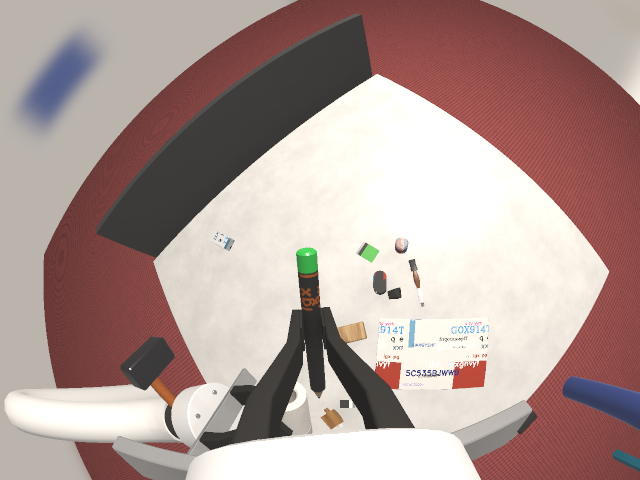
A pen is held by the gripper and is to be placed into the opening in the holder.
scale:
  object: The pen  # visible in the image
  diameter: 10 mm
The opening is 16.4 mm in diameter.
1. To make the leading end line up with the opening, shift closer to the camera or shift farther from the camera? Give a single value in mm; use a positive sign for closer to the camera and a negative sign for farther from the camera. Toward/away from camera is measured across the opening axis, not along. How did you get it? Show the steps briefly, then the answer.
Leading end at (319, 398), opening at (285, 394)
Gap along the axis ≈ 5.9 mm
Pushed straight in, it lands at (319, 403)
Its miss has a component of 13.0 px closer to the camera
Scale that way ≈ 1.04 px/mm
Offset = 13.0 / 1.04 = 12.5 mm
=> -12.5
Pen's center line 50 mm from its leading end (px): (314, 345)
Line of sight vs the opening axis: 40 degrees
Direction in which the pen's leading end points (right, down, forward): [0.05, 0.96, 0.28]
